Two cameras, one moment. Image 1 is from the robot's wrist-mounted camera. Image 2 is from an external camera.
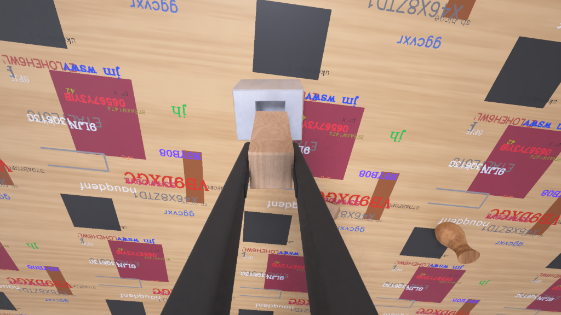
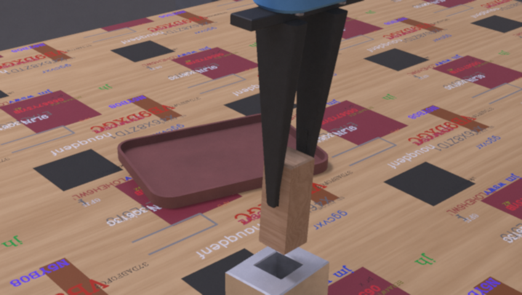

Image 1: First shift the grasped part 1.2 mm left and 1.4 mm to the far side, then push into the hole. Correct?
No. That move goes the wrong way. Swing the grasped part's back end 2° left, pivoting on its tip. Shift the grasped part 1.2 mm left and 1.4 mm to the near side. Then slide it straight in.
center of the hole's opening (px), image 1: (270, 115)
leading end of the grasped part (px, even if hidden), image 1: (271, 125)
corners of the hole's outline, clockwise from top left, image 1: (255, 101), (285, 101), (284, 129), (257, 129)
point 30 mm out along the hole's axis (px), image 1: (268, 131)
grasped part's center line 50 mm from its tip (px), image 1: (271, 163)
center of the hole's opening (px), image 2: (279, 264)
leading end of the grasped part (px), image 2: (282, 243)
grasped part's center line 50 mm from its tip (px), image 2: (288, 168)
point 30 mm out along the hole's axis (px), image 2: (280, 222)
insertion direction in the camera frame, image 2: [-0.01, 0.89, 0.45]
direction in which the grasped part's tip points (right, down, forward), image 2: [-0.06, 0.90, 0.44]
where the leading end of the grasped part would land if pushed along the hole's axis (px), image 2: (282, 264)
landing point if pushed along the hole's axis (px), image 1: (272, 117)
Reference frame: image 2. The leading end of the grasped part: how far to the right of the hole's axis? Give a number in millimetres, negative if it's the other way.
+1.8
